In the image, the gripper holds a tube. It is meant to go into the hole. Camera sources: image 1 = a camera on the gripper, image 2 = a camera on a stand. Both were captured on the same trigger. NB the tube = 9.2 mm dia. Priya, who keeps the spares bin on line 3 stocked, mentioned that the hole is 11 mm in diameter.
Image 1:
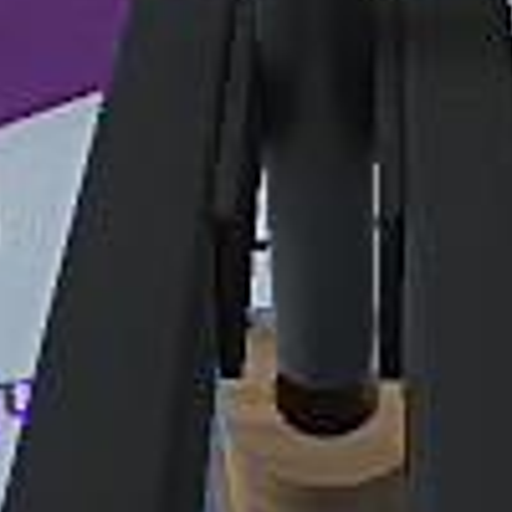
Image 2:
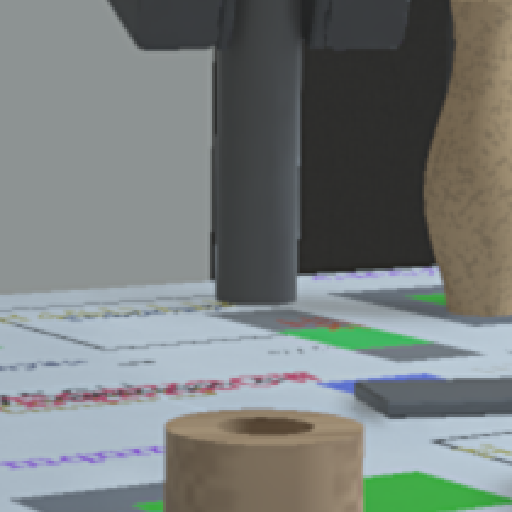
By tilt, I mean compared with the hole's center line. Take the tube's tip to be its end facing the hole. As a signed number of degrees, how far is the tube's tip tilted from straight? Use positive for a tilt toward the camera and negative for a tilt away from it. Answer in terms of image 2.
-2°
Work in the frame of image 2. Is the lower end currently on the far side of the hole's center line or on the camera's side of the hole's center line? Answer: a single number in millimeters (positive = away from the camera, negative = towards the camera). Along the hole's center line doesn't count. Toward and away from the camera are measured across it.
3
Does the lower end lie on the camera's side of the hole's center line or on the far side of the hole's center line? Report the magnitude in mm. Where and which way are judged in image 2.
3 mm to the far side
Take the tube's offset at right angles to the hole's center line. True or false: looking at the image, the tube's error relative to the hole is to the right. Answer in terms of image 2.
False
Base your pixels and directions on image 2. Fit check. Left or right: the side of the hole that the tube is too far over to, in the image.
Left
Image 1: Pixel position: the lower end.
[323, 349]
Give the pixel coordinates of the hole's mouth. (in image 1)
[327, 390]
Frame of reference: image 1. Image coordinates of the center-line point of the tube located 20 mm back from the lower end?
[320, 221]
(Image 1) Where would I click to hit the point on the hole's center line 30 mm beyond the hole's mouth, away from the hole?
[317, 220]
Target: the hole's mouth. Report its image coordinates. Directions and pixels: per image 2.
[265, 426]
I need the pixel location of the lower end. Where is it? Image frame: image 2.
[255, 299]
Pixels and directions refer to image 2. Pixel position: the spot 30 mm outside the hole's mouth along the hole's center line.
[269, 159]
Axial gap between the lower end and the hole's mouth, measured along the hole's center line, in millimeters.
14 mm
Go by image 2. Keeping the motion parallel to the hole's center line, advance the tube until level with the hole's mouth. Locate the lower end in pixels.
[253, 420]
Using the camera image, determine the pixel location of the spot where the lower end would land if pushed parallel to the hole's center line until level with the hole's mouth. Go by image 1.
[328, 421]
